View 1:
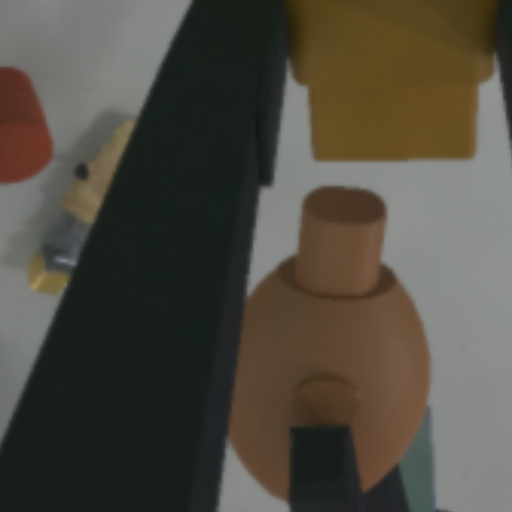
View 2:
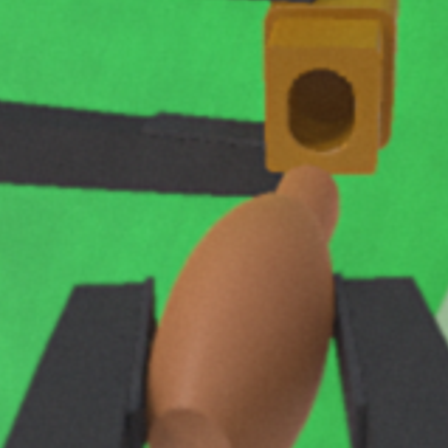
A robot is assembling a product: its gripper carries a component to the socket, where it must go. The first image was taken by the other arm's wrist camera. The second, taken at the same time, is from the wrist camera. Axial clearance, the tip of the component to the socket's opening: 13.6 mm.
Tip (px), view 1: (345, 204)
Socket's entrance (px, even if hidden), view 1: (393, 113)
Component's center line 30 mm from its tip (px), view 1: (322, 398)
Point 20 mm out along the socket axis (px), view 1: (395, 242)
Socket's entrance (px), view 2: (321, 111)
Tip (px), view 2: (310, 199)
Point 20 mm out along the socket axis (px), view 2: (306, 178)
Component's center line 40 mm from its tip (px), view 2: (208, 430)
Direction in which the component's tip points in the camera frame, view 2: [0.28, -0.58, 0.76]
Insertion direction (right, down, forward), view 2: [0.14, -0.48, 0.86]
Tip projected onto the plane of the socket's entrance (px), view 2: (320, 153)
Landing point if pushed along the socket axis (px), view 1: (340, 115)
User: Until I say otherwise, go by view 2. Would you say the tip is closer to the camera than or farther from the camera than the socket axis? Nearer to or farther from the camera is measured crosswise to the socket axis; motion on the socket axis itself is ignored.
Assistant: Farther
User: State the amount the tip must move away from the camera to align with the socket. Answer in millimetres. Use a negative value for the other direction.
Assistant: -5
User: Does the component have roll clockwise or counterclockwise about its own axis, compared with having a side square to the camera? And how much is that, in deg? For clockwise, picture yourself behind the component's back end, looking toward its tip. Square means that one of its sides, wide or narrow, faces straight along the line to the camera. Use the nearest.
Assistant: Counterclockwise, 21°
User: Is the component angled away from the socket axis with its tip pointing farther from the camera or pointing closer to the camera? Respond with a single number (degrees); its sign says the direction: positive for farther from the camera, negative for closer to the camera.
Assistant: -9
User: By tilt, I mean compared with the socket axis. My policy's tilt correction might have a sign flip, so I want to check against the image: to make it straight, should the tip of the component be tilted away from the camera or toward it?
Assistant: The tip should be tilted away from the camera.
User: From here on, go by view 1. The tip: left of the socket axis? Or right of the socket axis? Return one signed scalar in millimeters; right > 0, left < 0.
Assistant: -6
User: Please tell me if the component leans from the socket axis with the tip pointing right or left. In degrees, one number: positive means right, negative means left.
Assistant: 8
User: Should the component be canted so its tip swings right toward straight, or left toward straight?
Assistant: Left
